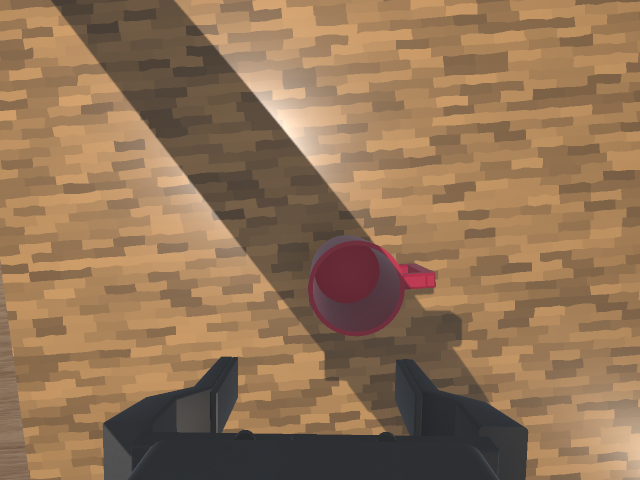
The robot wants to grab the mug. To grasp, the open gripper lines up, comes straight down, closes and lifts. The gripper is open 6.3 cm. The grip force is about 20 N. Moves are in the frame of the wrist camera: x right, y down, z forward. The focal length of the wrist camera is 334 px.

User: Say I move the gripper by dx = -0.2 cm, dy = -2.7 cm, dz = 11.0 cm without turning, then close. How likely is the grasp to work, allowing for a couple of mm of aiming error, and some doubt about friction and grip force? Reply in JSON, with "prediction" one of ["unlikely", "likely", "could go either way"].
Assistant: {"prediction": "could go either way"}

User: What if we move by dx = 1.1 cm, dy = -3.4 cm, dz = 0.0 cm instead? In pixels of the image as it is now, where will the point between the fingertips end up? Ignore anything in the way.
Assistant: (345, 292)

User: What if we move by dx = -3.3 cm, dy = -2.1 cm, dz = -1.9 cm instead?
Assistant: (219, 338)

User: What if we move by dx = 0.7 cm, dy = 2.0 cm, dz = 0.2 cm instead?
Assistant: (335, 424)

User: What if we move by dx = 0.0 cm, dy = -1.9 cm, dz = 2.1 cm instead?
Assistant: (317, 318)
